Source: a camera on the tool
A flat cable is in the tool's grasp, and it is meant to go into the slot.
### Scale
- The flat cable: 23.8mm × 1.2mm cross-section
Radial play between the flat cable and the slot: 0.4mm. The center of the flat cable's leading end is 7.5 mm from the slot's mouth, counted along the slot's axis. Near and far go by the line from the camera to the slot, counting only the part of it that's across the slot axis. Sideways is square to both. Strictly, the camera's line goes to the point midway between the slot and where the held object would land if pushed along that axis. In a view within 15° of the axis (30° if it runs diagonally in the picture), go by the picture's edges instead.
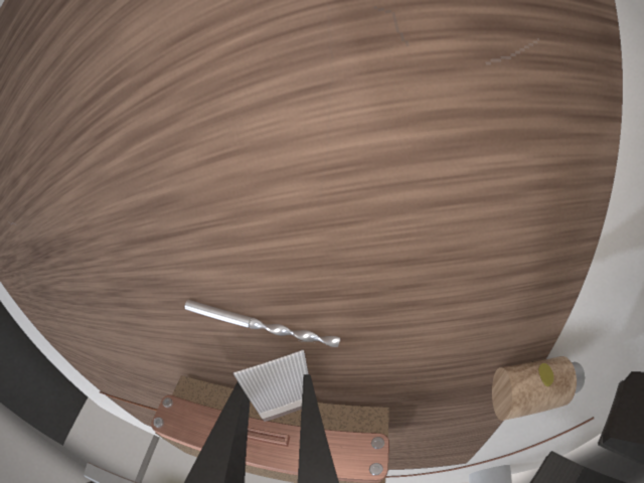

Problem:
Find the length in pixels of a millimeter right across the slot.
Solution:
2.1
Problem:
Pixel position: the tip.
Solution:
(289, 412)
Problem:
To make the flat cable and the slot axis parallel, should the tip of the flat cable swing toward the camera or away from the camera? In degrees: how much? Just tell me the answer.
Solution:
1 degree toward
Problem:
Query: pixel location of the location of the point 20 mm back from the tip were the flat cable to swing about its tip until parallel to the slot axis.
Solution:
(281, 394)
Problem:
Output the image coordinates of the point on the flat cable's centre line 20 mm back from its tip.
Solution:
(281, 394)
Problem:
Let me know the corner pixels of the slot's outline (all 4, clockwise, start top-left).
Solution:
(234, 426), (284, 437), (283, 441), (233, 430)
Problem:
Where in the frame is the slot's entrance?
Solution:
(258, 433)
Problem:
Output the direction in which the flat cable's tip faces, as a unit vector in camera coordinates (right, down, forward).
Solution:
[0.05, 0.82, 0.58]
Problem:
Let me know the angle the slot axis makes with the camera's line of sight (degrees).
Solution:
22
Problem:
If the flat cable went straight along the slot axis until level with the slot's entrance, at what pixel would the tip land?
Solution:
(291, 417)
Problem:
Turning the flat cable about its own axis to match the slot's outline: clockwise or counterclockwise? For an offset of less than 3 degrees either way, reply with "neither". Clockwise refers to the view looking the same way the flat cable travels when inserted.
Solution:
Clockwise
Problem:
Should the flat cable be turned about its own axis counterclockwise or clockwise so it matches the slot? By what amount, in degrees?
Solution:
31 degrees clockwise
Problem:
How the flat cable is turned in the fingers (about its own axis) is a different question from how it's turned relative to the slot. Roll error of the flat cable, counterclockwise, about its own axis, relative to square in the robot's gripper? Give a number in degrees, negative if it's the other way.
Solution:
22
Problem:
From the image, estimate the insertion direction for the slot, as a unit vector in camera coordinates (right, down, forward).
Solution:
[0.05, 0.82, 0.57]
